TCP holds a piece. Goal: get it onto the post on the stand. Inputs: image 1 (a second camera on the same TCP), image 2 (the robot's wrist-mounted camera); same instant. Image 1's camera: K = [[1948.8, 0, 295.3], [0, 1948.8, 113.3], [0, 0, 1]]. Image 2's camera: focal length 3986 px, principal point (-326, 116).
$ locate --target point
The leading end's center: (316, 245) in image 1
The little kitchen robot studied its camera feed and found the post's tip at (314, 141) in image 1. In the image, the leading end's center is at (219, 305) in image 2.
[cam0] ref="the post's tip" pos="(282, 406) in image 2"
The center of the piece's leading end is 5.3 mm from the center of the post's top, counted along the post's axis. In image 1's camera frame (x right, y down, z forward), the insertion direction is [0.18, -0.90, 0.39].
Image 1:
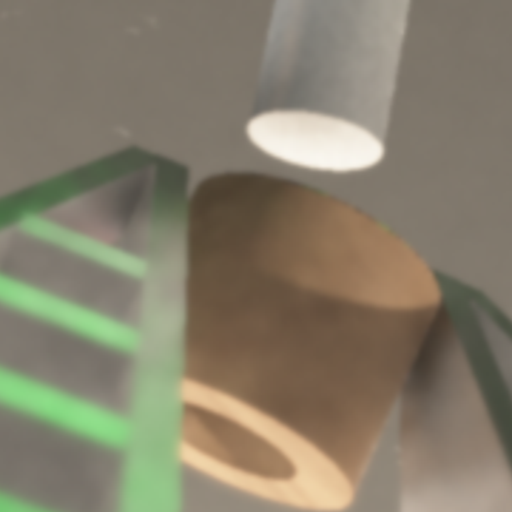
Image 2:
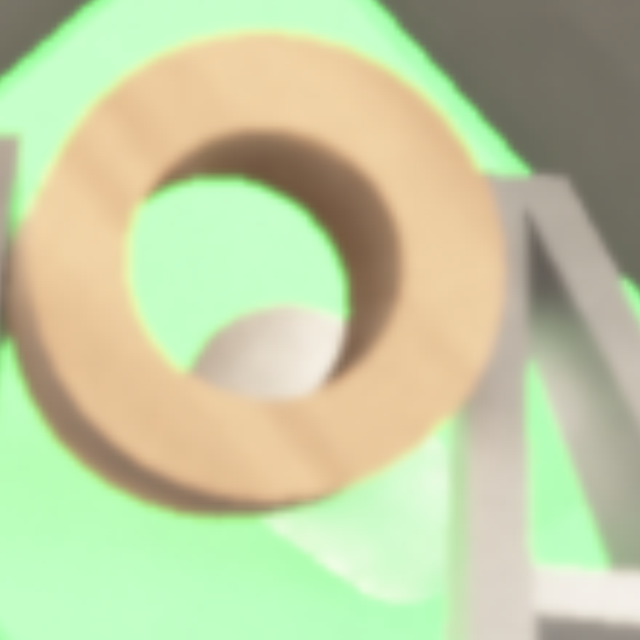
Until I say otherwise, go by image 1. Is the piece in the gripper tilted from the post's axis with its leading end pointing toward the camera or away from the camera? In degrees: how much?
3 degrees away
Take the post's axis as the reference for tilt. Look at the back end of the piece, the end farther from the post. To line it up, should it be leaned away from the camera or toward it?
Away
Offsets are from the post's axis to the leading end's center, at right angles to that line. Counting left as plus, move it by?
1.3 mm
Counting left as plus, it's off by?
-1.3 mm
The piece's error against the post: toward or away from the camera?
Away
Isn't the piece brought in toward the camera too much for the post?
No
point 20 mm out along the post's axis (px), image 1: (251, 462)
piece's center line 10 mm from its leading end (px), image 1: (248, 387)
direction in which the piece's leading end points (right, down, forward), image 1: [0.41, -0.81, 0.43]
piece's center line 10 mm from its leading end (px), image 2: (253, 274)
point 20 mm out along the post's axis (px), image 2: (217, 342)
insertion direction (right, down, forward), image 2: [0.26, 0.18, 0.95]
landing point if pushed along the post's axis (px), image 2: (236, 323)
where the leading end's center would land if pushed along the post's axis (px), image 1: (332, 166)
